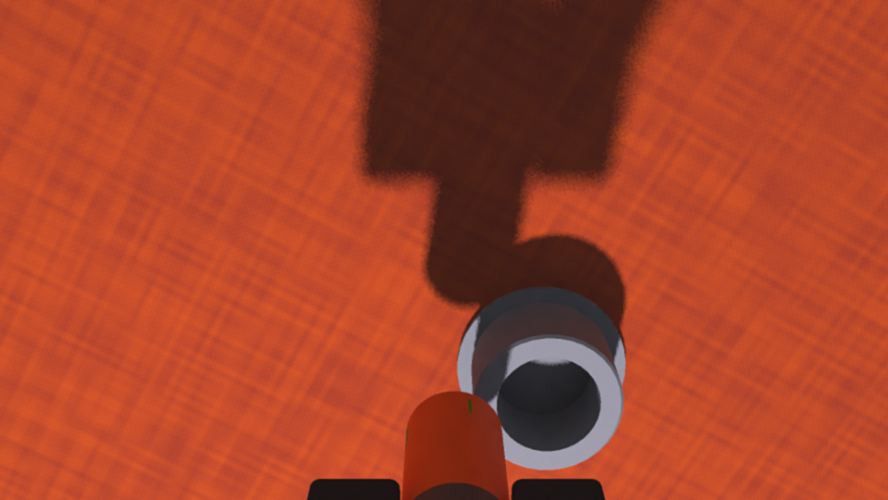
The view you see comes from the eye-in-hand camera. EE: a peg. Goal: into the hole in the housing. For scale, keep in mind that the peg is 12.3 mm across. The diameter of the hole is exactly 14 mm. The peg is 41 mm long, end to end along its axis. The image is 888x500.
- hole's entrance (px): (548, 405)
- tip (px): (454, 434)
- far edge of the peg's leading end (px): (459, 476)
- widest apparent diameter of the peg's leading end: 96 px
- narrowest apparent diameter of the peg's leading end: 85 px
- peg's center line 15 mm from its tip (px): (455, 497)
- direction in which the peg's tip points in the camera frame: [0.00, -0.32, 0.95]
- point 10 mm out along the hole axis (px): (556, 441)
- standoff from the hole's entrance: 7.2 mm
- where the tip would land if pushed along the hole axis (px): (453, 408)
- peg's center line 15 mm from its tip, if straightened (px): (455, 497)
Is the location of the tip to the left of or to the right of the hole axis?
left
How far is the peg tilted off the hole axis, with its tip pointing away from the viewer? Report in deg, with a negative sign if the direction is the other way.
0
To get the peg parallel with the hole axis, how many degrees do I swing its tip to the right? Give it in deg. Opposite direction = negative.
0
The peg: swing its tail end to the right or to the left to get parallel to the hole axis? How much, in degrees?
0°
